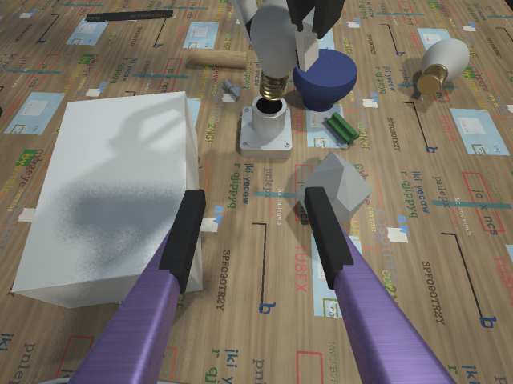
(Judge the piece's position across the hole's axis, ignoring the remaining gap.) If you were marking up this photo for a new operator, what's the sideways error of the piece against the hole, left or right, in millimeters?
Right, 2.0 mm

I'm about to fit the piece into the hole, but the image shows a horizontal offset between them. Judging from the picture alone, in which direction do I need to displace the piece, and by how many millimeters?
Left, 2.0 mm.

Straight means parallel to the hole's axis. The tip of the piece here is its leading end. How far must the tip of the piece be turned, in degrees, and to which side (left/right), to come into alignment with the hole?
5.5 degrees, right

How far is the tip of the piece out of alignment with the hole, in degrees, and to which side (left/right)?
5.5 degrees, left

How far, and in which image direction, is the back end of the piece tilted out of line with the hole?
5.5° to the right
